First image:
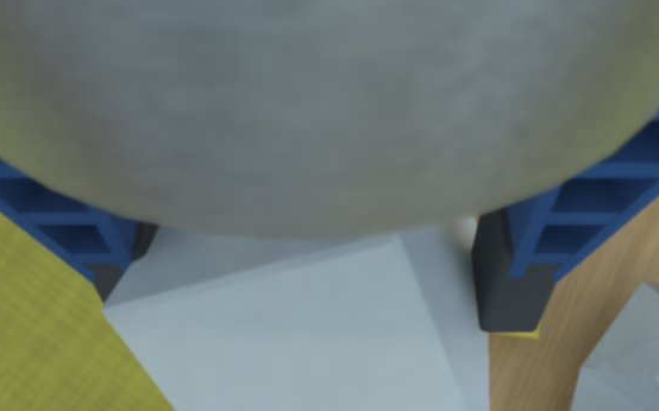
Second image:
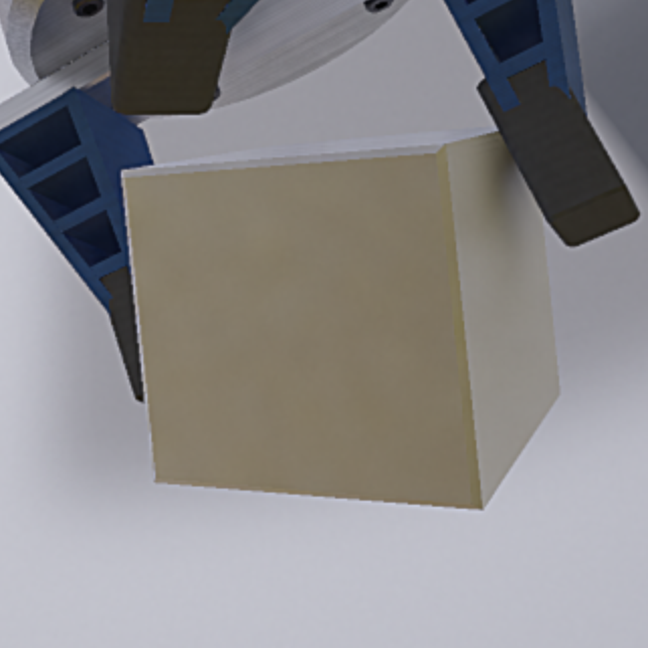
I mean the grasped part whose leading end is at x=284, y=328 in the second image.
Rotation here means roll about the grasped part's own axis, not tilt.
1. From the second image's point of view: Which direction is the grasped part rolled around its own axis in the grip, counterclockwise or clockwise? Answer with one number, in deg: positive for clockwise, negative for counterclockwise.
+22
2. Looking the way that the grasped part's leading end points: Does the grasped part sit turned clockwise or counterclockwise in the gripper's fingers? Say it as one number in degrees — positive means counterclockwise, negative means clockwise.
+22
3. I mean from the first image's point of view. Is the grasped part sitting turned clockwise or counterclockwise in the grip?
Counterclockwise
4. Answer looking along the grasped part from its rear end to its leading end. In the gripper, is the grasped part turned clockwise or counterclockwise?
Counterclockwise
